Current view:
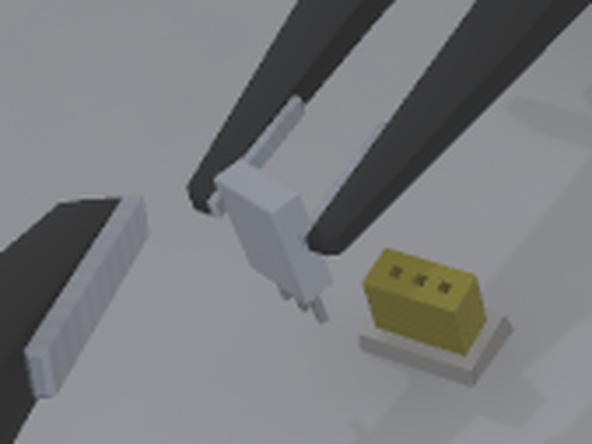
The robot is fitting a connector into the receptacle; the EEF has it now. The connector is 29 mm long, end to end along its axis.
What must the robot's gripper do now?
Swing the connector's rear end 2 degrees right and 8 degrees to the near side, pivoting on its tip. Turn it 18 degrees counterclockwise, as seen from its rear end. Move the connector 21 mm right and 2 mm to the far side. Then push it straight in.
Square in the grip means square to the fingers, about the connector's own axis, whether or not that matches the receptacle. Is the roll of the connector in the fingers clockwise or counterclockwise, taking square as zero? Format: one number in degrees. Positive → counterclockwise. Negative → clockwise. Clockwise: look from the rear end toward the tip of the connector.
-16
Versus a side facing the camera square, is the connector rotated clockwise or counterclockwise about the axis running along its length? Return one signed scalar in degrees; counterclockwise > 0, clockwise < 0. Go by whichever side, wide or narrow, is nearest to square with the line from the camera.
+24
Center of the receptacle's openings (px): x=419, y=278
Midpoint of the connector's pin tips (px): x=305, y=308
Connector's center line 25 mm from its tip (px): x=263, y=204
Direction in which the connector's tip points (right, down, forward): [0.19, 0.75, 0.63]
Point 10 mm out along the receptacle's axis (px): x=409, y=243
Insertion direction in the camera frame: [0.12, 0.68, 0.73]
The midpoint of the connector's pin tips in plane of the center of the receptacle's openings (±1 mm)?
No
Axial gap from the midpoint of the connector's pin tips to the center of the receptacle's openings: 4 mm
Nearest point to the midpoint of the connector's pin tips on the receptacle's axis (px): x=415, y=264
